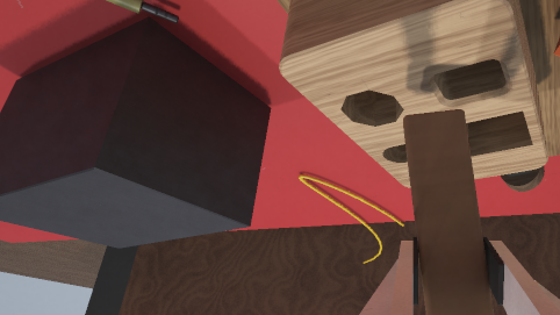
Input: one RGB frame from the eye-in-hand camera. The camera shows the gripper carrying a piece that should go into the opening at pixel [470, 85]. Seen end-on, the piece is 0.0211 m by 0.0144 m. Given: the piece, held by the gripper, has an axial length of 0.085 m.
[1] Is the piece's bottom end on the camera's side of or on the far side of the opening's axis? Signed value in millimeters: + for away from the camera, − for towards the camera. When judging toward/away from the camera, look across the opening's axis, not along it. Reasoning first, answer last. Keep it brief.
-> Tip at [432, 117], opening at [470, 85]
Gap along the axis ≈ 14.9 mm
Pushed straight in, it lands at [431, 83]
Its miss has a component of 4.3 px towards the camera
Scale that way ≈ 1.7 px/mm
Offset = 4.3 / 1.7 = 2.5 mm
=> -2.5

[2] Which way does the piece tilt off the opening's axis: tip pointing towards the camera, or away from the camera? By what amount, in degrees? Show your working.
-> If it were straight, the piece would be seen about 57° from end-on
It's seen about 73° from end-on
Its rear end leans 73 - 57 = 16° away from the camera, so its tip points towards the camera
=> towards, 16°

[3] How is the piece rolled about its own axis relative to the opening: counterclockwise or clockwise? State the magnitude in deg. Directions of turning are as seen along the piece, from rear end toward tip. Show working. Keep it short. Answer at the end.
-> Across its tip, its midline runs from [405, 121] to [460, 114]
Matched to the opening, that would run from [407, 124] to [459, 111]
So it's rolled about 23° clockwise
=> clockwise, 23°

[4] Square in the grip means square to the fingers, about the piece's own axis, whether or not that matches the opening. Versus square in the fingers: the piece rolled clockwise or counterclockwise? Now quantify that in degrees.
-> clockwise, 1°

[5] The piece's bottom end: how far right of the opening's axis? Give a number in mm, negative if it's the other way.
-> -14.2

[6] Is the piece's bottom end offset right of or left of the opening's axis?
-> left

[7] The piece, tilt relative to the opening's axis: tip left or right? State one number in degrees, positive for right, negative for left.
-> -5

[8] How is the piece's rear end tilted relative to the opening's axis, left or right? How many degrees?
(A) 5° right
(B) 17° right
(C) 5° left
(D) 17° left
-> A

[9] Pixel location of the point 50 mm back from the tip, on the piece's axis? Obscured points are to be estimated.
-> [451, 261]

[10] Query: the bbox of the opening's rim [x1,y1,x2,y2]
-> [430, 61, 508, 105]

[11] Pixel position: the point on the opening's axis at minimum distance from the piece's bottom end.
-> [472, 119]

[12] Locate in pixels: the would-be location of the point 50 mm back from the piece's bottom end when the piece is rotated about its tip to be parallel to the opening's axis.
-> [435, 258]

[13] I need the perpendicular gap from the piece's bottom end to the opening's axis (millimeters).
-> 14.4 mm
